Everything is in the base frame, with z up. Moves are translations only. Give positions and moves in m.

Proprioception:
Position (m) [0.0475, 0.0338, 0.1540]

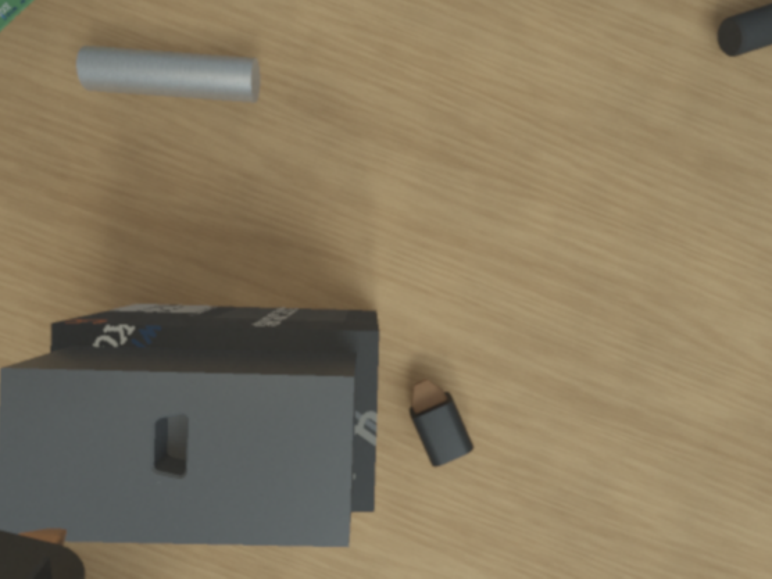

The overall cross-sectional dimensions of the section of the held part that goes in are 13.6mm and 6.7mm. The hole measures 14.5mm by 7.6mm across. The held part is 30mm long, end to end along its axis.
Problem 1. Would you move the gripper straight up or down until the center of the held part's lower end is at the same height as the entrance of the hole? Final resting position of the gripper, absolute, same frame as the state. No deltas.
[0.0475, 0.0338, 0.1100]
